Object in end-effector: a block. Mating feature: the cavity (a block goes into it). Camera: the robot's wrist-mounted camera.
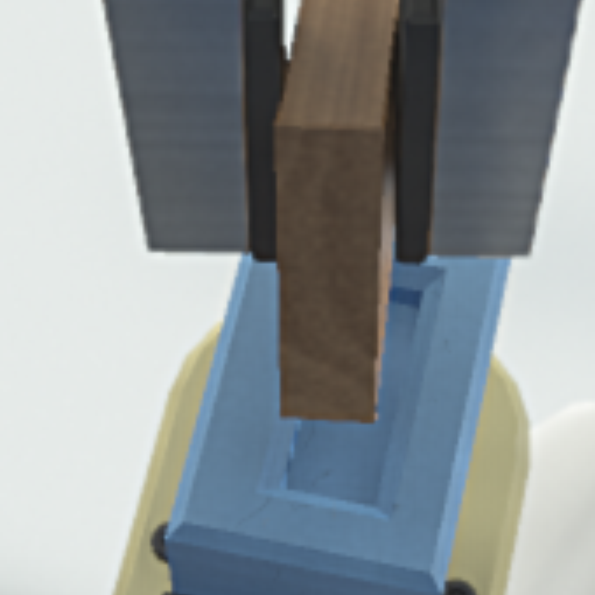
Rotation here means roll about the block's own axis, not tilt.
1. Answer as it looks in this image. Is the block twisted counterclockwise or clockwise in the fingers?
Clockwise
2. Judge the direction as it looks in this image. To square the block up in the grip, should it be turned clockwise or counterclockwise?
Counterclockwise
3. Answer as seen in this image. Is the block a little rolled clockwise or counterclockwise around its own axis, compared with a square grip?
Clockwise
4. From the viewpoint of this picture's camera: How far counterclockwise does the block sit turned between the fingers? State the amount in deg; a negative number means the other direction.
-4.3
